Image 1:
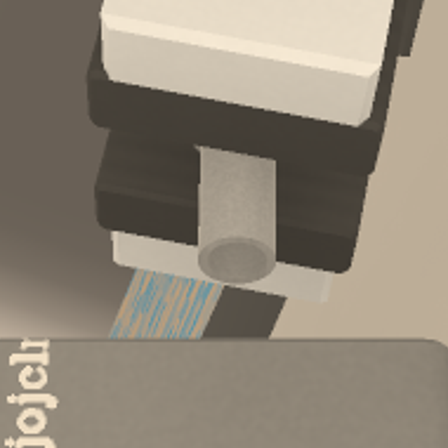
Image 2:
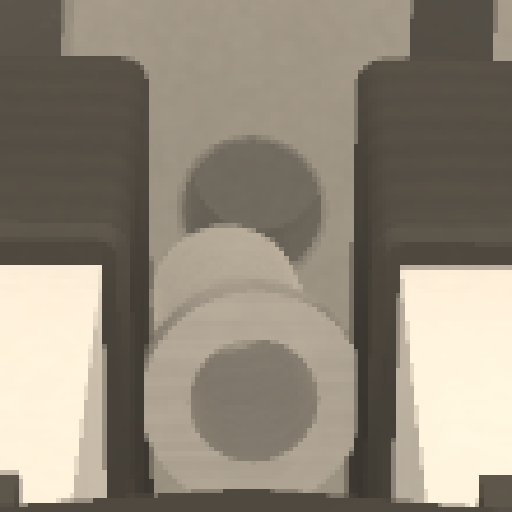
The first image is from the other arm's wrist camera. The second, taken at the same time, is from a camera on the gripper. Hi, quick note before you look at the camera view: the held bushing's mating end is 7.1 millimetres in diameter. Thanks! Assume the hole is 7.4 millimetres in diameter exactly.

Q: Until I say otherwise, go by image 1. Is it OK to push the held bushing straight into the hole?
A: Not yet. Tilt the held bushing's rear end 6° nearer to the camera, pivoting on its tip. Move the held bushing 1.8 mm to the left and 0.8 mm further from the camera. Then slide it straight in.
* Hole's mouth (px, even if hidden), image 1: [217, 388]
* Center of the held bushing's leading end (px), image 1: [237, 261]
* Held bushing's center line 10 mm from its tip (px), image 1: [238, 173]
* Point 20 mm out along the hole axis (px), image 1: [217, 191]
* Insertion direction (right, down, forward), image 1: [0.00, 0.95, -0.31]
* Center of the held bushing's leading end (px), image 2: [225, 297]
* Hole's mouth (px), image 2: [251, 210]
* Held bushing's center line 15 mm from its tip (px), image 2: [250, 386]
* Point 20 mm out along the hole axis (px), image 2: [238, 301]
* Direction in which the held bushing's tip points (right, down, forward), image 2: [-0.09, -0.27, 0.96]
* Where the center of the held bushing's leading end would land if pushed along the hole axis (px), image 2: [234, 242]
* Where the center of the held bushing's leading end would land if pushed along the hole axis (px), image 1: [237, 384]
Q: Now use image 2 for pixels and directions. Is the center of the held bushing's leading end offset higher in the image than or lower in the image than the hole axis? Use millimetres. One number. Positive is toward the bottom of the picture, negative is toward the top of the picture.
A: 1.7
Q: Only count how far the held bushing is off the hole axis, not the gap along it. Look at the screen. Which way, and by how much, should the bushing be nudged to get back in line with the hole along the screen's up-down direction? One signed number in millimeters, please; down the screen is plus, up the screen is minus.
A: -1.7 mm
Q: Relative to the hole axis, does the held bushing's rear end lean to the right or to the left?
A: Right
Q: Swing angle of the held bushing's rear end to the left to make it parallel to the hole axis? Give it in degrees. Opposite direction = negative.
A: 6
